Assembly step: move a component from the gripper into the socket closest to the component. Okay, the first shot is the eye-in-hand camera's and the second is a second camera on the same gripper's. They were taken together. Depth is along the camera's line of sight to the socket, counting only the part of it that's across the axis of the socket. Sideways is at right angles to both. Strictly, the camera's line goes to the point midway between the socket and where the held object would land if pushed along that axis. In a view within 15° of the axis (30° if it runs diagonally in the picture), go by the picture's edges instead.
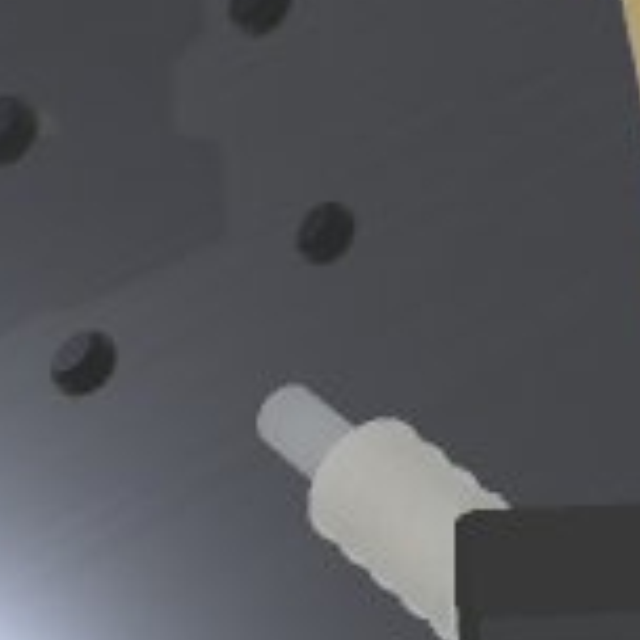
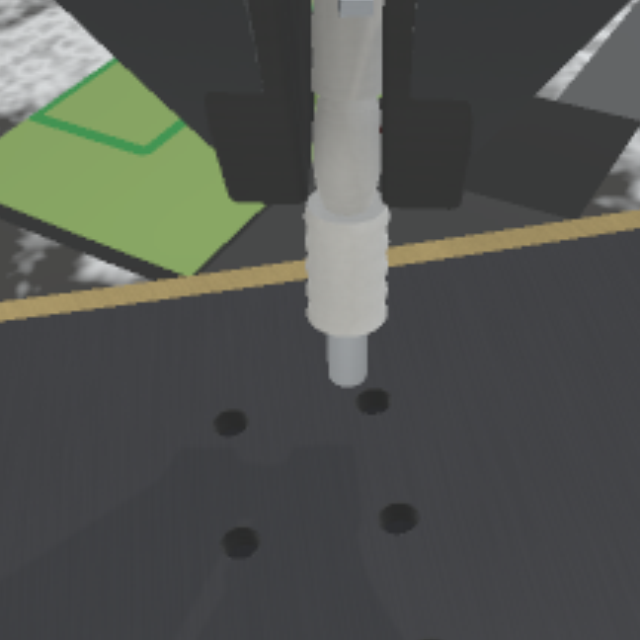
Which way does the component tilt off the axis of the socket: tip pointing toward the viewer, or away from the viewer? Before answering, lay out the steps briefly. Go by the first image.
If it were straight, the component would be seen about 40° from end-on
It's seen about 47° from end-on
Its rear end leans 47 - 40 = 7° away from the viewer, so its tip points toward the viewer
So: toward

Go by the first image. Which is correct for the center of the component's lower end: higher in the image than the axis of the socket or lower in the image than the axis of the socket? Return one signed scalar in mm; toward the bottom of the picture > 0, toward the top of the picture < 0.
-6.2

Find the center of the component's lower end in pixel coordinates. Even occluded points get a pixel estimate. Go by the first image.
(283, 413)

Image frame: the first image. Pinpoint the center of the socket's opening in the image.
(84, 363)

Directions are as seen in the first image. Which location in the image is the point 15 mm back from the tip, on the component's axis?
(433, 536)

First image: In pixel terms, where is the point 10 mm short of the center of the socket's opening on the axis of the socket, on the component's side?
(153, 429)

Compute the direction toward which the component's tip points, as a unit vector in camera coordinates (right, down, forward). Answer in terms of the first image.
[-0.58, -0.40, 0.71]

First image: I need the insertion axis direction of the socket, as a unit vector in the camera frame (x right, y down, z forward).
[-0.50, -0.35, 0.79]

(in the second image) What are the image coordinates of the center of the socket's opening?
(398, 517)

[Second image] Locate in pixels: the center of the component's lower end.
(347, 374)

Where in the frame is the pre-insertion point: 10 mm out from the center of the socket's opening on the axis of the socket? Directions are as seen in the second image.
(391, 463)

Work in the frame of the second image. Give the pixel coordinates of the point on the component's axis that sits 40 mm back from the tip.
(349, 19)

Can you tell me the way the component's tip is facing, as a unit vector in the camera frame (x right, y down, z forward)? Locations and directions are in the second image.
[-0.08, 0.87, 0.49]

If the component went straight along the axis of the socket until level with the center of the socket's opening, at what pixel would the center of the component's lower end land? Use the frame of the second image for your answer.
(364, 487)

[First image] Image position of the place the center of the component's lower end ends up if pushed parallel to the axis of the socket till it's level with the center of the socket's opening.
(141, 288)
